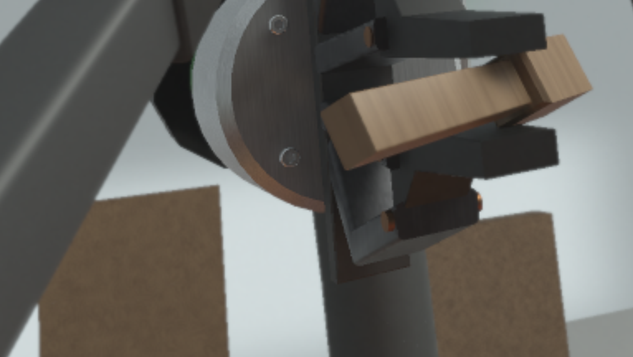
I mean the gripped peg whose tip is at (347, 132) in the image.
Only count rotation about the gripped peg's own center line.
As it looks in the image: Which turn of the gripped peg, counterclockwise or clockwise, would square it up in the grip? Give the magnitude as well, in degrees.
Clockwise, 24°
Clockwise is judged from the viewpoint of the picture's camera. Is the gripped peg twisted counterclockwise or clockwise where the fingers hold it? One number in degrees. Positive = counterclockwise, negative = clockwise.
+24
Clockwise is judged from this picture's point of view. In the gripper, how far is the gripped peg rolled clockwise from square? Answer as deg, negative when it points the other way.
-24
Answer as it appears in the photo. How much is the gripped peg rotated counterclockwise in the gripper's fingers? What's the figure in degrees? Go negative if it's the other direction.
+24
